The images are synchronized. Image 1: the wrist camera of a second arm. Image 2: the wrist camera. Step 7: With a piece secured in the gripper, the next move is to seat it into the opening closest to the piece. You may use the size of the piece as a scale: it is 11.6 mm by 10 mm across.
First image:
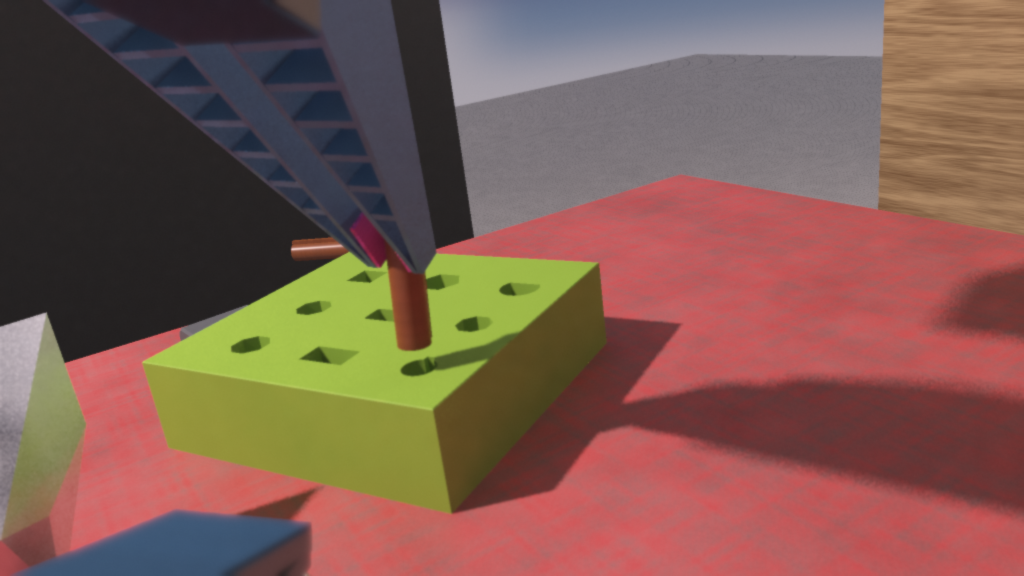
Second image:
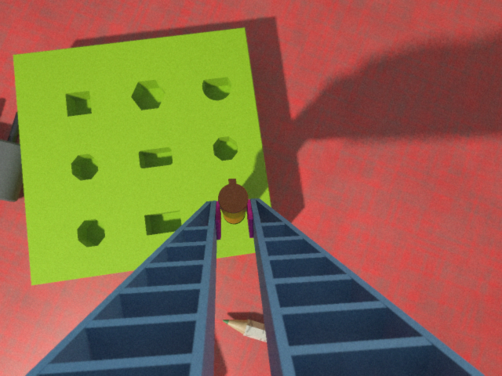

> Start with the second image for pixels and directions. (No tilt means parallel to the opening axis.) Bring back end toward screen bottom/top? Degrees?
Toward screen bottom, 4.1°
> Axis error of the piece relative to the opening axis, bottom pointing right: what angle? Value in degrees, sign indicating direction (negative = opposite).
-0.7
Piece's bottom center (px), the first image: (414, 344)
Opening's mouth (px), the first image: (418, 367)
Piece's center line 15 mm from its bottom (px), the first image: (408, 295)
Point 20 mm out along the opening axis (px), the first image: (407, 304)
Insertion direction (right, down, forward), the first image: [0.12, 0.93, 0.35]
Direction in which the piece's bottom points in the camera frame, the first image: [0.07, 0.95, 0.31]
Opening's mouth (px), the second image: (234, 212)
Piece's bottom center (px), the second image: (233, 212)
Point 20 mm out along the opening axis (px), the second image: (233, 211)
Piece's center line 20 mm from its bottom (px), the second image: (233, 207)
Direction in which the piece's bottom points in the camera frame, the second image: [-0.04, 0.17, 0.98]
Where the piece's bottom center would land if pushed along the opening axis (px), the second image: (234, 213)
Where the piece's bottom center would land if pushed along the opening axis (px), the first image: (418, 367)
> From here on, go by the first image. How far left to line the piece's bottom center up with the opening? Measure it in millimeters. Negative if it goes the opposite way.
-0.1
